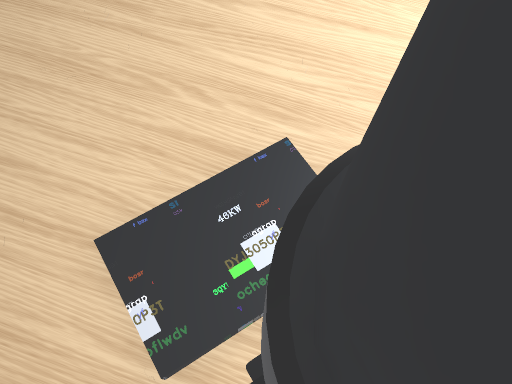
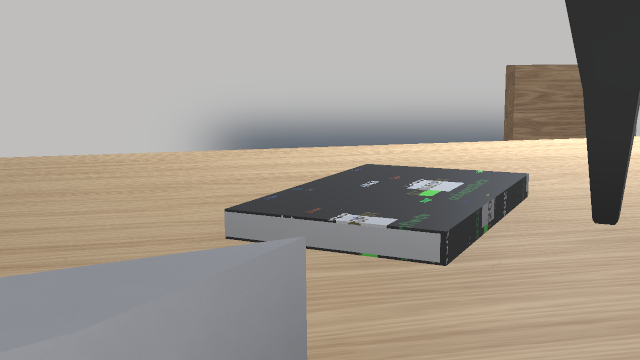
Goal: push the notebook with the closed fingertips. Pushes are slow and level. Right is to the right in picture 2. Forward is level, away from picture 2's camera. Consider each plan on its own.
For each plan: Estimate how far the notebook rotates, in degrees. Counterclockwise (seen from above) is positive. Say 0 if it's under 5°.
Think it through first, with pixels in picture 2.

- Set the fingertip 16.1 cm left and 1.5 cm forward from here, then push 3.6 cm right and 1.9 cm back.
Center of mass: (396, 201)
Path: (192, 218) to (279, 228)
Looking along the push, its line passes 6.1 cm right of the center of mass.
Pushing on the right turns it counterclockwise.
Answer: 13

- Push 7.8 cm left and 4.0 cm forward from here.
Center of mass: (396, 201)
Path: (605, 222) to (391, 203)
The line of the push goes through the center of mass.
That leaves almost no lever to turn it.
Answer: 0

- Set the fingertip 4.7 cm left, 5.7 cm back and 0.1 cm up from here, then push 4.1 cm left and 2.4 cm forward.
Center of mass: (396, 201)
Path: (525, 262) to (382, 244)
Looking along the push, its line passes 6.8 cm left of the center of mass.
Pushing on the left turns it clockwise.
Answer: -13
